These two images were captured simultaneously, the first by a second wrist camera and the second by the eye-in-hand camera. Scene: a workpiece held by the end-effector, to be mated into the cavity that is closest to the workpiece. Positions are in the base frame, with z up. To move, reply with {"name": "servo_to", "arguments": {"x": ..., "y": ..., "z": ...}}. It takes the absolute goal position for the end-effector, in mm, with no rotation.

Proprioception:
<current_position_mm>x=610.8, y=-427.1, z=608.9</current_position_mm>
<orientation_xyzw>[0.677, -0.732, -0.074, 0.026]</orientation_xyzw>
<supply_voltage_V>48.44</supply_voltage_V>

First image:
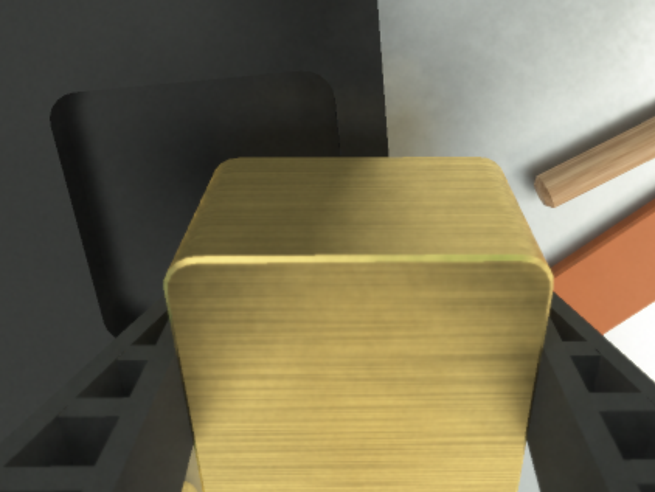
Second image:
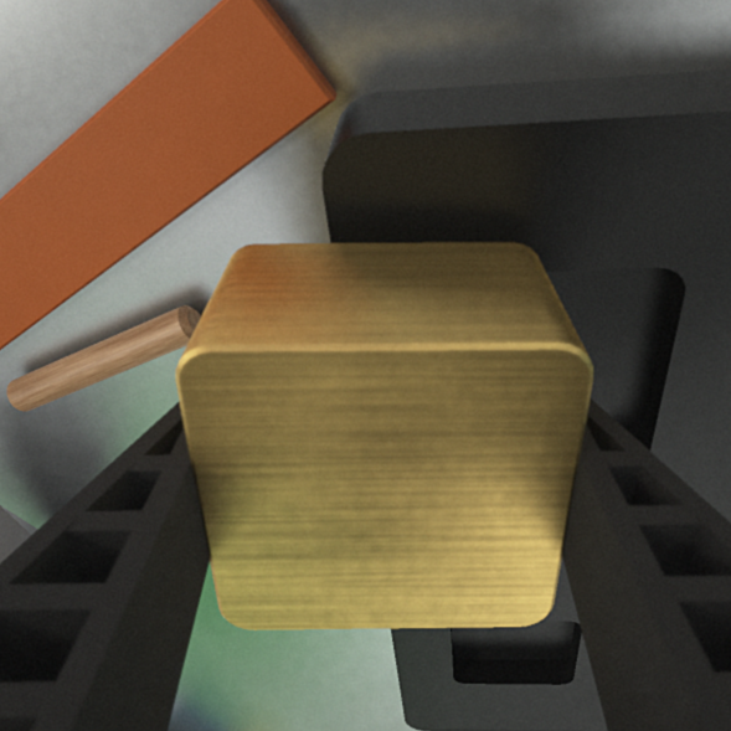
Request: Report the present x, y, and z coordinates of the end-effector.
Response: x=610.8, y=-427.1, z=608.9

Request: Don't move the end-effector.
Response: {"name": "servo_to", "arguments": {"x": 610.8, "y": -427.1, "z": 608.9}}

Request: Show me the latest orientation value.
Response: [0.677, -0.732, -0.074, 0.026]
